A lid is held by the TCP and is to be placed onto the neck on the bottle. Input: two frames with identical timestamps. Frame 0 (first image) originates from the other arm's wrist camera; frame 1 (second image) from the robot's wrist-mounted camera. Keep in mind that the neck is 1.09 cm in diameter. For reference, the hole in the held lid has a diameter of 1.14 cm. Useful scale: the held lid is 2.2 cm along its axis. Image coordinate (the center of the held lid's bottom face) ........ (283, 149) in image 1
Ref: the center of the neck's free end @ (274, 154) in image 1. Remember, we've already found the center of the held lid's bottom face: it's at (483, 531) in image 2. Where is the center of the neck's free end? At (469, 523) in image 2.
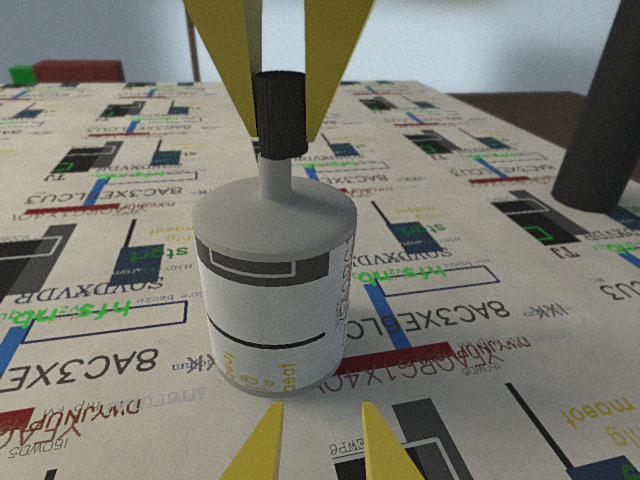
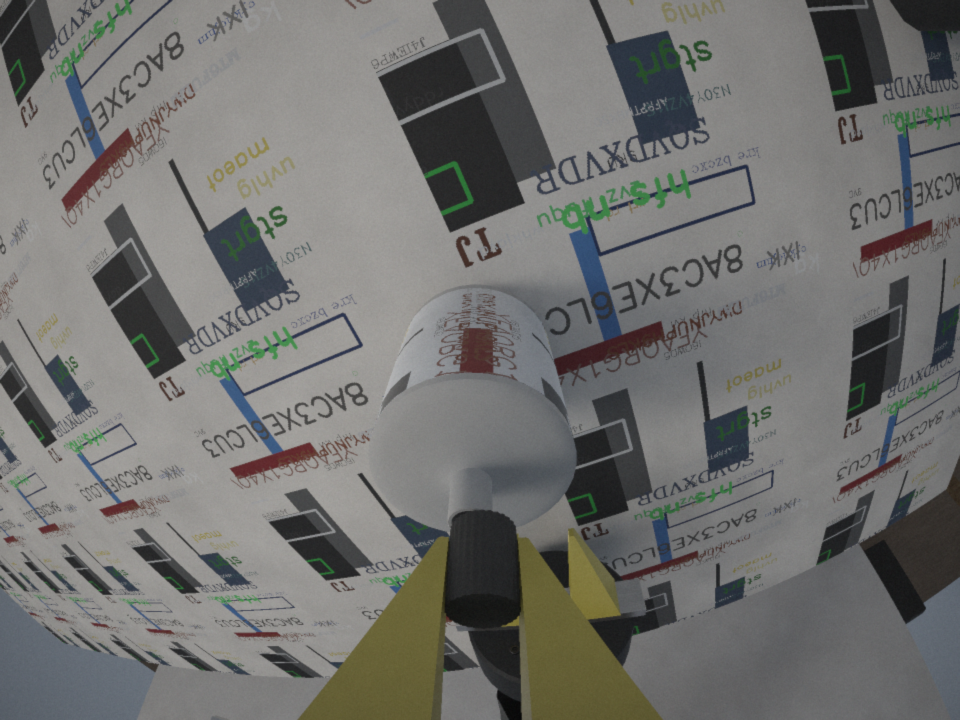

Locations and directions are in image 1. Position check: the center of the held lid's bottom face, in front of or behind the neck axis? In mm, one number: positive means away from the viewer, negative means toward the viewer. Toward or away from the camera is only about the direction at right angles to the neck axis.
-1.3

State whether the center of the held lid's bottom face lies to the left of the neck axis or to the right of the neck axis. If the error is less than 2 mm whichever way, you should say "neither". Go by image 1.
right
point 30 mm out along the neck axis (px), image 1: (271, 53)
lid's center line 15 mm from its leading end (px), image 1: (282, 101)
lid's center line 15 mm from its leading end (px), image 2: (482, 583)
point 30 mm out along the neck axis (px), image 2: (465, 633)
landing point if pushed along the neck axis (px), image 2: (483, 524)
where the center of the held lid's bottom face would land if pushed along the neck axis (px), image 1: (283, 155)
